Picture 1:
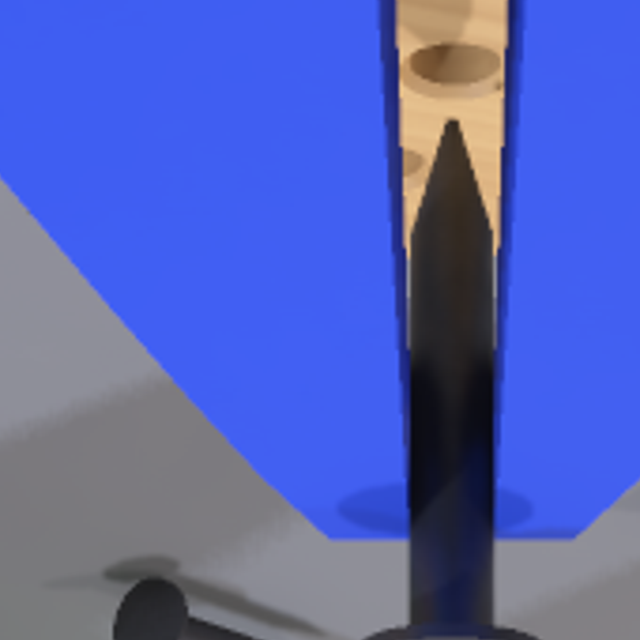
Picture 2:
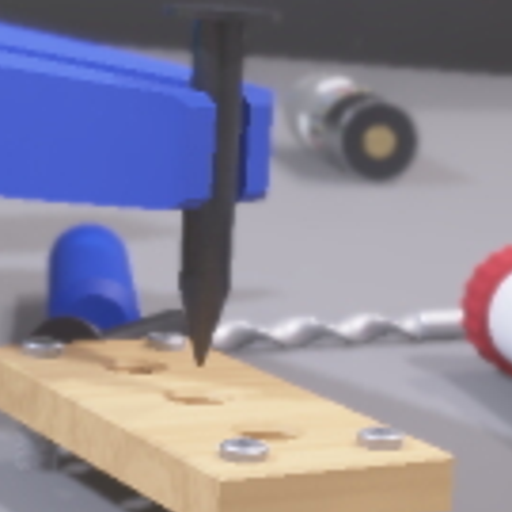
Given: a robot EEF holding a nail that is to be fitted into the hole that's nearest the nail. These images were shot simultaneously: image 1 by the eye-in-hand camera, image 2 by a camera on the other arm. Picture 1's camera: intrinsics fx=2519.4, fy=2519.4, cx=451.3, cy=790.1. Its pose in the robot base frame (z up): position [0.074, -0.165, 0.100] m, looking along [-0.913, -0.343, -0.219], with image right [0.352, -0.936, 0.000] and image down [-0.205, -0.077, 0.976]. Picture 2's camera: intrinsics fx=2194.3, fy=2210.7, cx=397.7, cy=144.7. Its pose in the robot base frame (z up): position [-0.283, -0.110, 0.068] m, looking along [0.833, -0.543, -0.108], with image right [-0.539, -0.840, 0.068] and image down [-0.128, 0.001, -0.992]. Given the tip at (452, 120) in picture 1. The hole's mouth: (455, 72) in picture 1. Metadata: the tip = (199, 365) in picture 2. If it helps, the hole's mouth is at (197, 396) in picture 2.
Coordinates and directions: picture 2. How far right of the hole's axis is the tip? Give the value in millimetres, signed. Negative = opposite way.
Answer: 0.0
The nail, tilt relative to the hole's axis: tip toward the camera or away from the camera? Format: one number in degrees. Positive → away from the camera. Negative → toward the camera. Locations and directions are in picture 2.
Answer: 0
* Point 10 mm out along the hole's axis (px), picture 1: (455, 206)
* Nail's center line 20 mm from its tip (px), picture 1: (451, 394)
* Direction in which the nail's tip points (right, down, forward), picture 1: [0.00, -0.98, 0.22]
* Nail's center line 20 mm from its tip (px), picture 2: (210, 182)
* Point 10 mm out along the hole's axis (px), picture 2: (203, 306)
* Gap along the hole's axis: 3.5 mm
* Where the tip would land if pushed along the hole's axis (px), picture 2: (197, 397)
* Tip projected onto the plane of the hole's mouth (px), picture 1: (452, 74)
